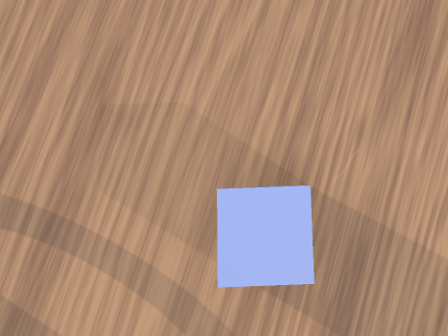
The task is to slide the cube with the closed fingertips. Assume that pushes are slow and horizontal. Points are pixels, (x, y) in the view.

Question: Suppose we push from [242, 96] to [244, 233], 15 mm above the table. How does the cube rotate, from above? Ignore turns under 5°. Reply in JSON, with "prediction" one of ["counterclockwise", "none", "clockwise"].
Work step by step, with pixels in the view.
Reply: In the view, it goes mostly down.
The center of mass is at [267, 231].
The push's line passes left of the center of mass.
Pushing down, left of the center of mass, turns it counterclockwise.
Answer: {"prediction": "counterclockwise"}
